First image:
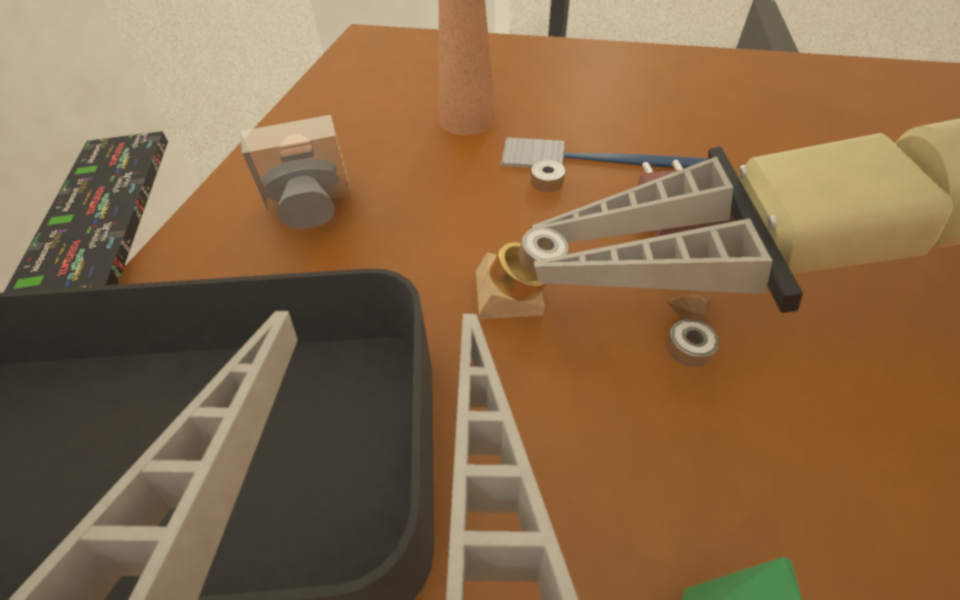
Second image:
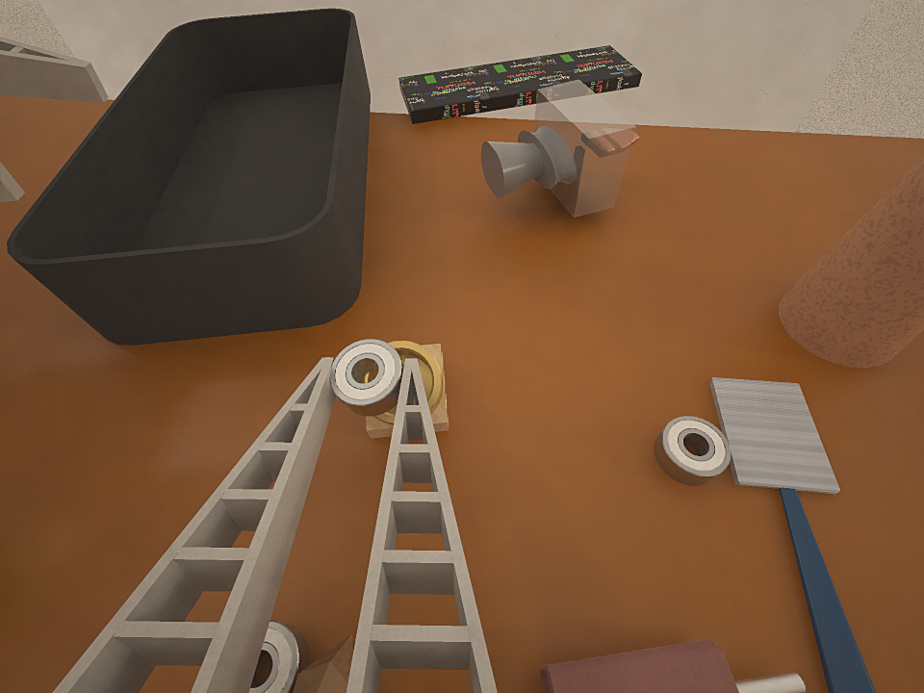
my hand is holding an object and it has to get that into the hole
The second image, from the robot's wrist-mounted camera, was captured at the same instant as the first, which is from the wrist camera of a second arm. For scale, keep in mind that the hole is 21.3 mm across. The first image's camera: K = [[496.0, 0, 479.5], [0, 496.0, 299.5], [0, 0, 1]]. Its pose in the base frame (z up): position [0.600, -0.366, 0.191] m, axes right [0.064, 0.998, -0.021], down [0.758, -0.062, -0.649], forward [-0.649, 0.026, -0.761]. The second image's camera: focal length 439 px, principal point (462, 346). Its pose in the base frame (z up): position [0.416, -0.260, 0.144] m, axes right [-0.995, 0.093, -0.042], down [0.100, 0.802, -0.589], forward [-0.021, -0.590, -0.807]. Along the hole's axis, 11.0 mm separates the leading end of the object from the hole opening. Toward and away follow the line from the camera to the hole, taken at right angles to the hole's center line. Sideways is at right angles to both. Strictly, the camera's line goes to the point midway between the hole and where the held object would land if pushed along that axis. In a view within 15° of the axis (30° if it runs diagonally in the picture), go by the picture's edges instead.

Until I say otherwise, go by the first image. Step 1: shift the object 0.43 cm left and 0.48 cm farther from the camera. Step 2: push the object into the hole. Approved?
Not yet. Tilt the object's back end 11° right and 12° farther from the camera, pivoting on its leading end. Then make that move, and slide it straight in.
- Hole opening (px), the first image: (526, 263)
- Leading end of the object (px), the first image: (541, 257)
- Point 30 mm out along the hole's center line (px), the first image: (557, 216)
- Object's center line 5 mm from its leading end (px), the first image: (543, 249)
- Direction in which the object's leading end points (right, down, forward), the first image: [-0.13, 0.59, 0.79]
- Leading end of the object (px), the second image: (373, 382)
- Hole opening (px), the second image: (399, 381)
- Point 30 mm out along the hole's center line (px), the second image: (383, 366)
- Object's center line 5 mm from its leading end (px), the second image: (369, 376)
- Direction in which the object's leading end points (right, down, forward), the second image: [0.10, 0.46, 0.88]
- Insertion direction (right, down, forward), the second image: [0.00, 0.21, 0.98]
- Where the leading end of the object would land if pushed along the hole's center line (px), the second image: (380, 387)
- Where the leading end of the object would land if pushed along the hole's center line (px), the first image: (530, 273)
